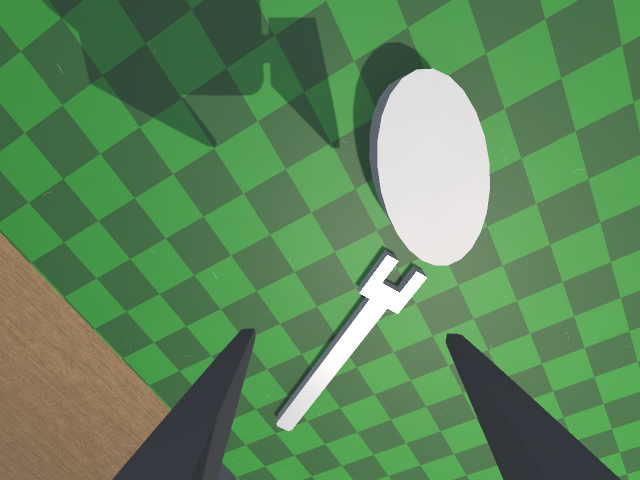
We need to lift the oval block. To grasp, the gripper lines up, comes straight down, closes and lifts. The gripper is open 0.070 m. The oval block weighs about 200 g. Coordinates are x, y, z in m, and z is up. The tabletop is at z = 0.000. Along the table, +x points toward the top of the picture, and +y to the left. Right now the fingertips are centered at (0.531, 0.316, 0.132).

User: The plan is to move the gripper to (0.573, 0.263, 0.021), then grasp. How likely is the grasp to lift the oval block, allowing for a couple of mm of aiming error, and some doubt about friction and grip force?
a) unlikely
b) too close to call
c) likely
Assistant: c

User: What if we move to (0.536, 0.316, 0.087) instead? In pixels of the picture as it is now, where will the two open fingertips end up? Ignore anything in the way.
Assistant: (273, 268) and (416, 271)

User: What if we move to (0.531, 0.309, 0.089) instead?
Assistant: (287, 278) and (430, 281)

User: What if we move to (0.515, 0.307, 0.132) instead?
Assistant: (281, 367) and (463, 372)
